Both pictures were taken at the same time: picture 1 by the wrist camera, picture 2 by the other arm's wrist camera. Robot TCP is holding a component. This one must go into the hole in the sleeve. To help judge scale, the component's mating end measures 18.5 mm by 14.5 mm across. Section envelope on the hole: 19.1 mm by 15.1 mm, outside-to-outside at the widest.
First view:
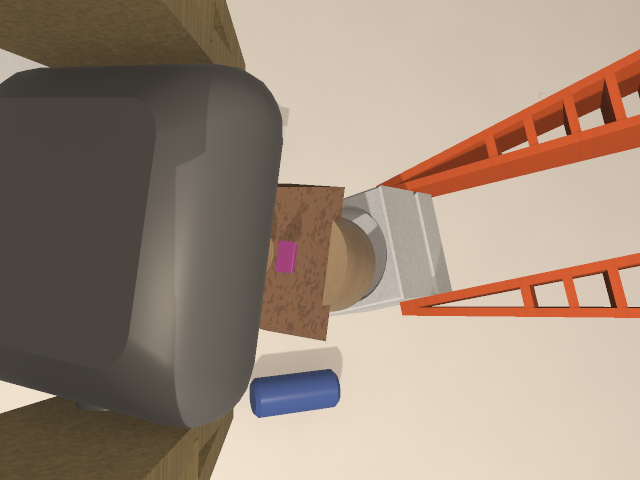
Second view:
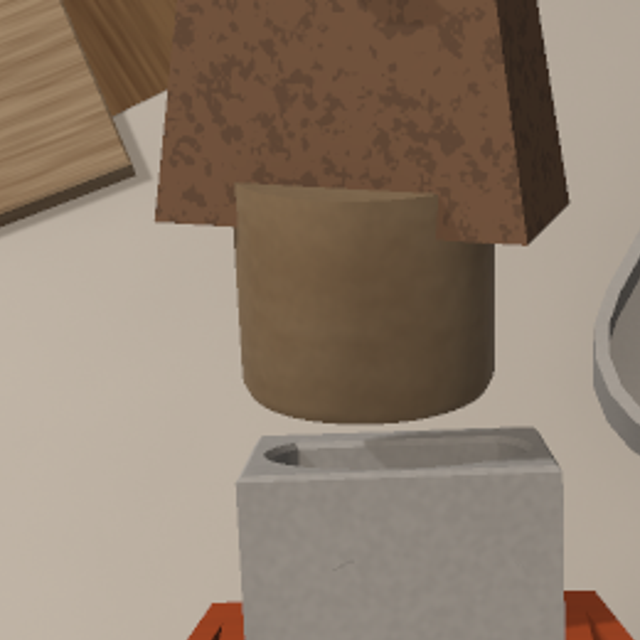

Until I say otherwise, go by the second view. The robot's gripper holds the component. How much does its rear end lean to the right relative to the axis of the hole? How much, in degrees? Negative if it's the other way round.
1
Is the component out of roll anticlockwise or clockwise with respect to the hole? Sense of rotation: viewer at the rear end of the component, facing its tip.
Clockwise
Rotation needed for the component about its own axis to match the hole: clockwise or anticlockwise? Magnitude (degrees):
Anticlockwise, 19°
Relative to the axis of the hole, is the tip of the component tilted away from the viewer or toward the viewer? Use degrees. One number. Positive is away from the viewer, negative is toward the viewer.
13
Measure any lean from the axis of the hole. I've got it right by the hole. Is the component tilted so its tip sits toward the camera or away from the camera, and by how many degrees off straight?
Tip away from the camera, 13°
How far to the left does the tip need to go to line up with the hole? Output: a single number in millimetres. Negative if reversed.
-2.0
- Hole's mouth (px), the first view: (344, 254)
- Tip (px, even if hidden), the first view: (332, 264)
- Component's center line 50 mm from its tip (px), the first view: (174, 241)
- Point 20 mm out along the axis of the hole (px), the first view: (280, 253)
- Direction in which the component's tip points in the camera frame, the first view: [0.41, 0.09, 0.91]
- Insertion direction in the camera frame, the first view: [0.60, 0.02, 0.80]
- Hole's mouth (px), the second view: (398, 449)
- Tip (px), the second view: (368, 383)
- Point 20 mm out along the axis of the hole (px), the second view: (388, 170)
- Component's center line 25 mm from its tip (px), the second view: (358, 26)
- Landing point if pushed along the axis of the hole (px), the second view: (371, 450)
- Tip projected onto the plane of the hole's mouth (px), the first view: (346, 263)
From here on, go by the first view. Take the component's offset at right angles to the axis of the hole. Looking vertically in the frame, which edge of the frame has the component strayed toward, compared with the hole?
The bottom edge
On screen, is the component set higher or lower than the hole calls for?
lower
